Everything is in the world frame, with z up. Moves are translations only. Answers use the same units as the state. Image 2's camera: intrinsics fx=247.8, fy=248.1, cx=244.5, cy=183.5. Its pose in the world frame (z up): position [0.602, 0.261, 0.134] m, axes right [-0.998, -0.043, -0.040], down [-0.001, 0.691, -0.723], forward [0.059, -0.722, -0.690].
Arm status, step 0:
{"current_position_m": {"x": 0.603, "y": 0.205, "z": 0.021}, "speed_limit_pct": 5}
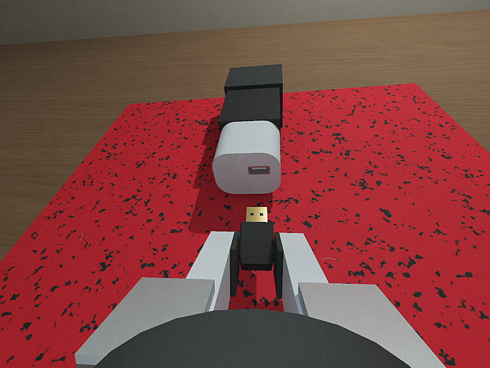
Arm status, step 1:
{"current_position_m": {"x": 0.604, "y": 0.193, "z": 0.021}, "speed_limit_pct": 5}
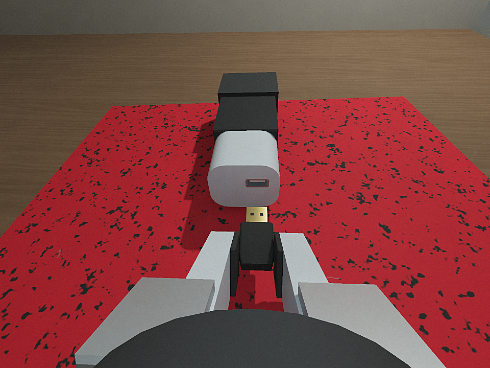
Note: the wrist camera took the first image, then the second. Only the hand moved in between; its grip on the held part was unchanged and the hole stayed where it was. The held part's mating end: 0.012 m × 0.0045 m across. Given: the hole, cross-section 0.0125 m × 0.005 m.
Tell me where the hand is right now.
{"x": 0.604, "y": 0.193, "z": 0.021}
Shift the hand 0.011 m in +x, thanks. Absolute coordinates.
{"x": 0.615, "y": 0.193, "z": 0.021}
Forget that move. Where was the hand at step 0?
{"x": 0.603, "y": 0.205, "z": 0.021}
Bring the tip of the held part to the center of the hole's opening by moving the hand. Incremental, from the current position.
{"x": 0.000, "y": -0.019, "z": 0.003}
